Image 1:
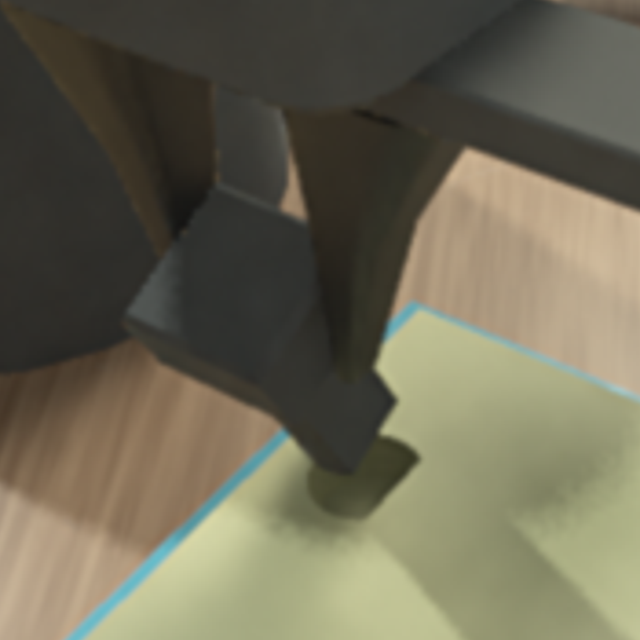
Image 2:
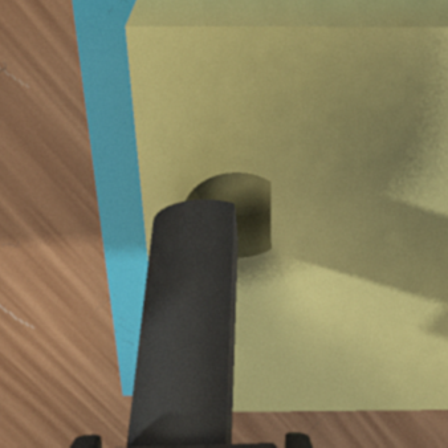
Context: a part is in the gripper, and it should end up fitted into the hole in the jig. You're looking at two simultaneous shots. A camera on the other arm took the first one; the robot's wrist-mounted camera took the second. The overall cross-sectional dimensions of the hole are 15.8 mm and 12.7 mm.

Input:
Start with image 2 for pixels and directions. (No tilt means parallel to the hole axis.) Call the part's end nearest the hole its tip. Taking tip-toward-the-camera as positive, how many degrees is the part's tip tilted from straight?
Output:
21.2 degrees

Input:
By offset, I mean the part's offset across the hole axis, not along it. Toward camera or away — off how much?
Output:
2.6 mm toward the camera.

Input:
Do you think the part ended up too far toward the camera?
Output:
Yes

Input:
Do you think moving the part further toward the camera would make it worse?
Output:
Yes

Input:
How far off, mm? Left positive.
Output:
4.2 mm

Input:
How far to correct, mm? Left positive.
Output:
-4.2 mm

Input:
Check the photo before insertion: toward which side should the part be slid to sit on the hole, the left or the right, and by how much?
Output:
The right, 4.2 mm

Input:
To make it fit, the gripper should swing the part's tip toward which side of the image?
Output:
Right
